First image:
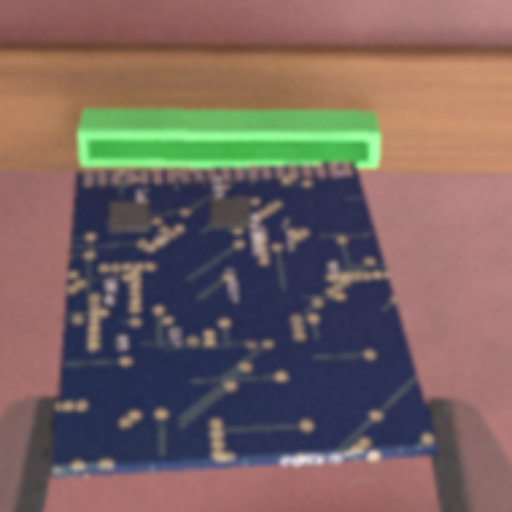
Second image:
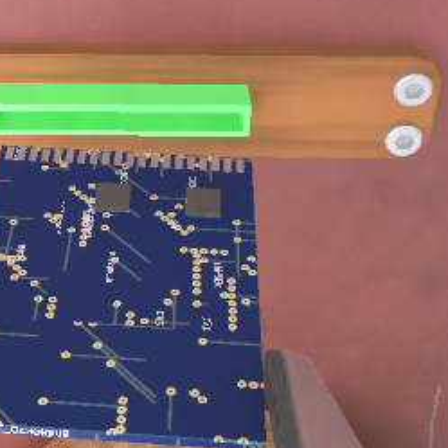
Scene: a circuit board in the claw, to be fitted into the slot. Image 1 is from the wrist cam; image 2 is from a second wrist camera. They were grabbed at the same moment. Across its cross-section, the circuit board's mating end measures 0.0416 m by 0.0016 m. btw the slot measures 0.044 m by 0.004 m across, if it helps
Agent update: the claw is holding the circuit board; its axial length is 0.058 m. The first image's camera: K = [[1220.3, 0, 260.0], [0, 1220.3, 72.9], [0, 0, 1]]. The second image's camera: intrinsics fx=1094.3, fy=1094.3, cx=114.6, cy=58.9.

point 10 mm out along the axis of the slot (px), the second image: (116, 156)
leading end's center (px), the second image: (126, 155)
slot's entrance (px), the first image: (229, 150)
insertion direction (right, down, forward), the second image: [-0.01, -0.52, 0.85]
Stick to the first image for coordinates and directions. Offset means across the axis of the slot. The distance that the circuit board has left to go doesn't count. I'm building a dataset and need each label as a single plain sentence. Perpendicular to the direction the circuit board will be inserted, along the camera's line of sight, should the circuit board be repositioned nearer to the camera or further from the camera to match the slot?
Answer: It should be repositioned further from the camera.
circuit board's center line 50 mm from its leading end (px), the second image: (100, 387)
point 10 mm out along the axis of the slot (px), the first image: (228, 186)
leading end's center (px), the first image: (216, 170)
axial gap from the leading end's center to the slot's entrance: 7.8 mm
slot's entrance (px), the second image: (115, 121)
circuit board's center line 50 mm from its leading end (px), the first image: (242, 411)
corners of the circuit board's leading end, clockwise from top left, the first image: (76, 170), (354, 160), (353, 169), (77, 179)
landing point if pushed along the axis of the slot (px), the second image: (125, 128)
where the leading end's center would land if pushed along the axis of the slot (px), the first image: (218, 142)
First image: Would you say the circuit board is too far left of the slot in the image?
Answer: Yes
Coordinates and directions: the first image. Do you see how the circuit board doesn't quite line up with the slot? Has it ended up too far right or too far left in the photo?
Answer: It's ended up too far left.
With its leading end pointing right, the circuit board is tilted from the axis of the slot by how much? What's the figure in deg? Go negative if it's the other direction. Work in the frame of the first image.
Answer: -5
